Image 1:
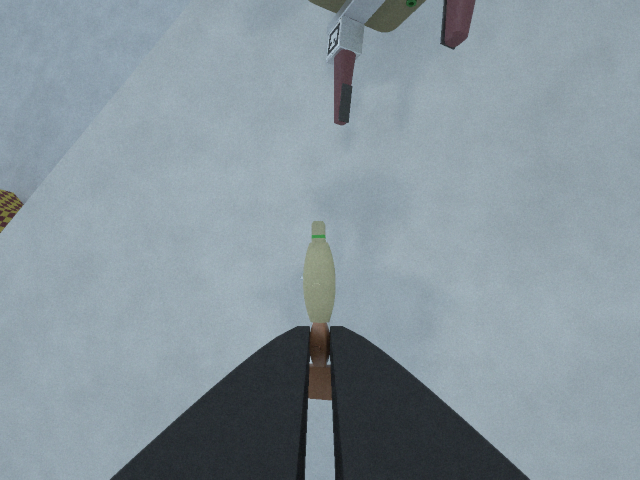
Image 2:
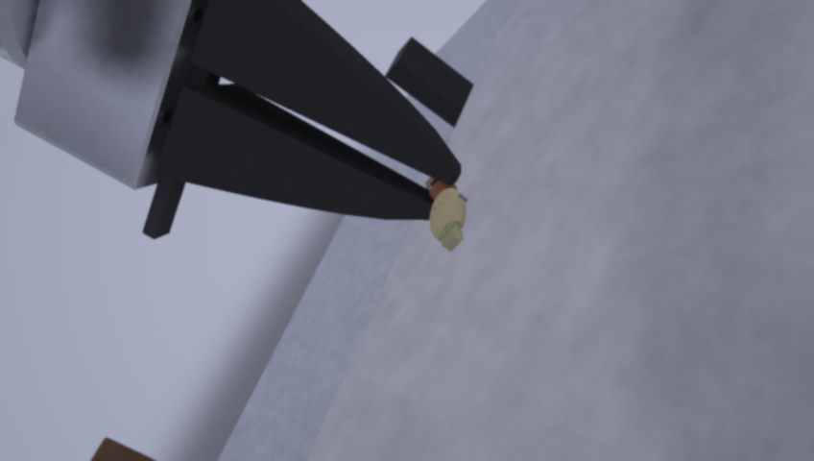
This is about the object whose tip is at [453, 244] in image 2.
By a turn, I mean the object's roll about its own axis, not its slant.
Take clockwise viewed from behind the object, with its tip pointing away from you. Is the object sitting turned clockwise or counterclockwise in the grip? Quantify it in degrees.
16.0° counterclockwise
